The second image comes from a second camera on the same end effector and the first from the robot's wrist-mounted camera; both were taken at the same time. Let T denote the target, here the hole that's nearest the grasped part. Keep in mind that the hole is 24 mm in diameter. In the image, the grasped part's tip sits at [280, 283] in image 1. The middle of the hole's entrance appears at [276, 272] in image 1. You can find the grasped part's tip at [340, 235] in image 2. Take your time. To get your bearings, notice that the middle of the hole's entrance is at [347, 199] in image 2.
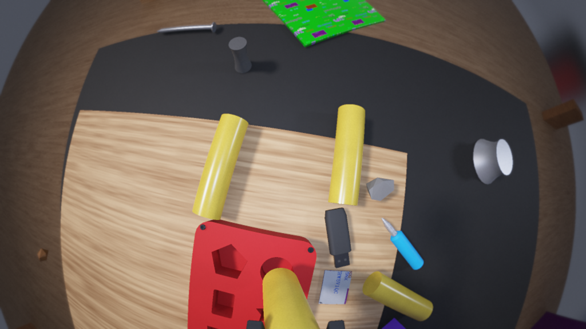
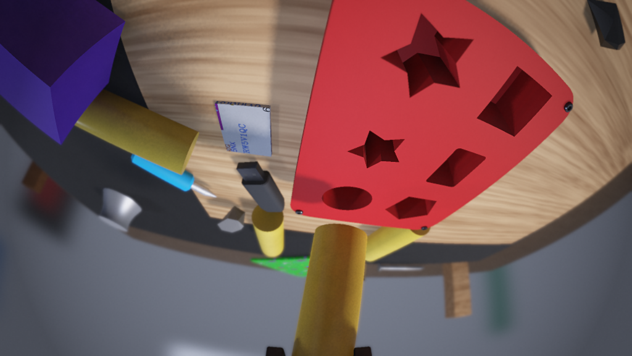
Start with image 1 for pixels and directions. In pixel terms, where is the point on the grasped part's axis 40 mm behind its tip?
[288, 319]
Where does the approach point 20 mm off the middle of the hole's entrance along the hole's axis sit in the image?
[276, 283]
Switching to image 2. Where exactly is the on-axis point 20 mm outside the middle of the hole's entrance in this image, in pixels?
[346, 239]
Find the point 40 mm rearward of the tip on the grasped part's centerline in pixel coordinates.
[327, 328]
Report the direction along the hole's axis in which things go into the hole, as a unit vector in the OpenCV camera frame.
[0.08, -0.84, 0.53]
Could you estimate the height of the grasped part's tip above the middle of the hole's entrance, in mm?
18 mm
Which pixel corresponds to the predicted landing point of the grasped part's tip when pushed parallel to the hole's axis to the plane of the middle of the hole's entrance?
[342, 197]
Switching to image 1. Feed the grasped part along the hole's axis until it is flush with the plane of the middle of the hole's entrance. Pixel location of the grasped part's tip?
[280, 274]
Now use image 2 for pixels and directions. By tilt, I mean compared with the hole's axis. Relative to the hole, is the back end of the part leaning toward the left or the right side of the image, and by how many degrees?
Toward the left side, 5 degrees
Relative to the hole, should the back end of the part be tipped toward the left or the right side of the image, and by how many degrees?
Toward the right side, 5 degrees
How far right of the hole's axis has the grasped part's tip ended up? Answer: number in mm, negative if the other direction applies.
-2
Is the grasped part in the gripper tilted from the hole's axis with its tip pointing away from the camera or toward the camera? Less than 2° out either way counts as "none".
Away
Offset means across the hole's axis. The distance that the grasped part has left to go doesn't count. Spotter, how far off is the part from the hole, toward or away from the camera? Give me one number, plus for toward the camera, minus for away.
+1 mm
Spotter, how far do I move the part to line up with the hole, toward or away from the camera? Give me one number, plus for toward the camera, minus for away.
-1 mm
